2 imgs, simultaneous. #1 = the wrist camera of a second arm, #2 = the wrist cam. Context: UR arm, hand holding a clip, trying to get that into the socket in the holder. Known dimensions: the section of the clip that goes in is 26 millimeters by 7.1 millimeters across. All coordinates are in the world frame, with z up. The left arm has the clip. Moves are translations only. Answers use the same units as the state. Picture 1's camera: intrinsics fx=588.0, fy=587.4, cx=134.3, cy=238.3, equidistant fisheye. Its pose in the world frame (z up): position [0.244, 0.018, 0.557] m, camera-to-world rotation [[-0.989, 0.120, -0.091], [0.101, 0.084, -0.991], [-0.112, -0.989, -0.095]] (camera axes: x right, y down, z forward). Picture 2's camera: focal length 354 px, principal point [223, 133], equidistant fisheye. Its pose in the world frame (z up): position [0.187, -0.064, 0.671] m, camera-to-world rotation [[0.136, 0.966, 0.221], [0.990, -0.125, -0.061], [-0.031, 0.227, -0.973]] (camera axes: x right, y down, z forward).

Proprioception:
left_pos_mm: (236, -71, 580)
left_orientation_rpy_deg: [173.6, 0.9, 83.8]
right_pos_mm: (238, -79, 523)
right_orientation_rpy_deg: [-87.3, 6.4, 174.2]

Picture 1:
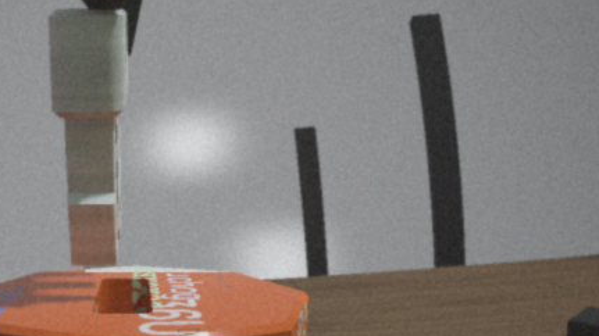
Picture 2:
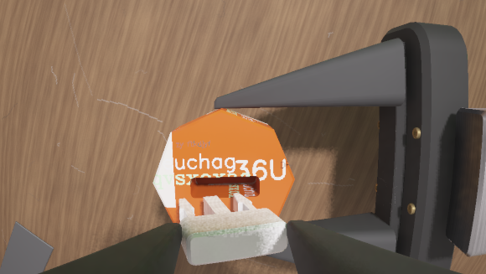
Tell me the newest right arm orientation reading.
[-87.3, 6.4, 174.2]
